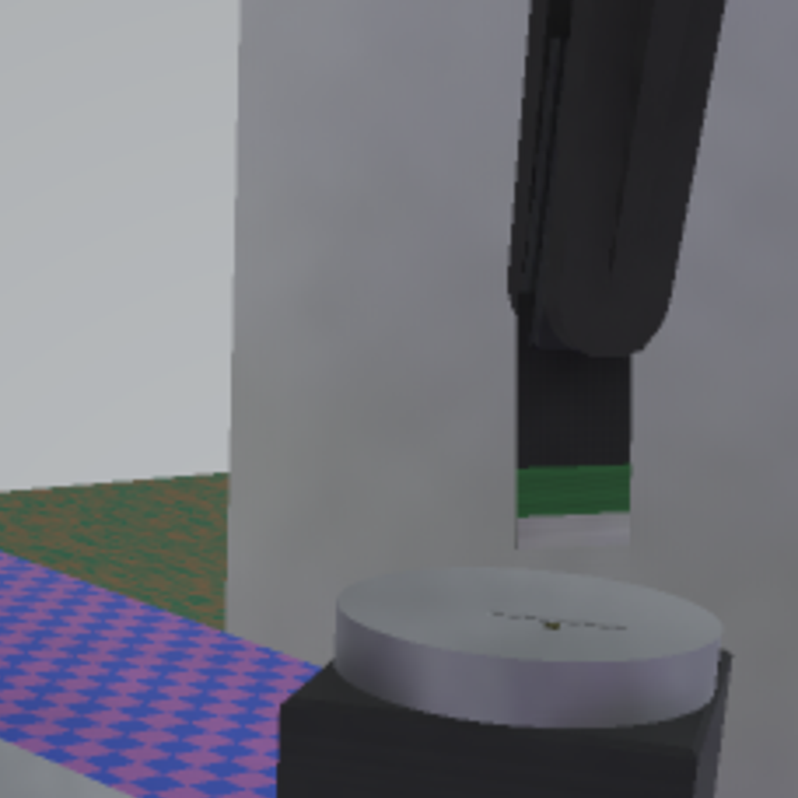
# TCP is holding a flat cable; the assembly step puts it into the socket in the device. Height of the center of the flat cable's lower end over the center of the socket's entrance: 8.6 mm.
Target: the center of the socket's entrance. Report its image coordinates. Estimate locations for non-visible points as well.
[557, 620]

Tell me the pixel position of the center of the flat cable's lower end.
[573, 546]

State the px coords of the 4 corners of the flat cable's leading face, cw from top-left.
[517, 549], [626, 543], [629, 543], [519, 549]

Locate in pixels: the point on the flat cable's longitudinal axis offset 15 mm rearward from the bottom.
[574, 425]

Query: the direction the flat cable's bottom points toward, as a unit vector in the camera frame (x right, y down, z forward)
[0.02, 0.97, 0.25]

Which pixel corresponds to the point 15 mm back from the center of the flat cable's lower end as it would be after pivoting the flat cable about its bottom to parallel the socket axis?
[585, 426]

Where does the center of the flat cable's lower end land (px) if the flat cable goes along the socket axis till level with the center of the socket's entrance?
[567, 613]

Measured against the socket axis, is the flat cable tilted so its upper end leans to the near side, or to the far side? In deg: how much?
far side, 7°

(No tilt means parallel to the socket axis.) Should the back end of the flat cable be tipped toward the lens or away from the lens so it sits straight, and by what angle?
Toward the lens, 7°

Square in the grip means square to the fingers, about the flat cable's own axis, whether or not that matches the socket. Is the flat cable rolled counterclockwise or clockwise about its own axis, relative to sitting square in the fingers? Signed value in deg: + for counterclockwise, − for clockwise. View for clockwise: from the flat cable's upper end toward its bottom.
0

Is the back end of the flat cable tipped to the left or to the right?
left

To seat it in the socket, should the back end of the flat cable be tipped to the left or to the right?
right

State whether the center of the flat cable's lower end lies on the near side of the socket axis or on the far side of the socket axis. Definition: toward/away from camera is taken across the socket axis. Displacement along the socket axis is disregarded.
far side

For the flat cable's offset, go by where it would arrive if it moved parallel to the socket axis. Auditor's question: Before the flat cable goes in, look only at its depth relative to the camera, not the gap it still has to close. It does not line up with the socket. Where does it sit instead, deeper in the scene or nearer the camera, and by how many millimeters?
Deeper in the scene, 4.5 mm

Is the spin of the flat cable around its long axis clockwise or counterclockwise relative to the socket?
counterclockwise

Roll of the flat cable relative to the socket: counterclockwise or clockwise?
counterclockwise
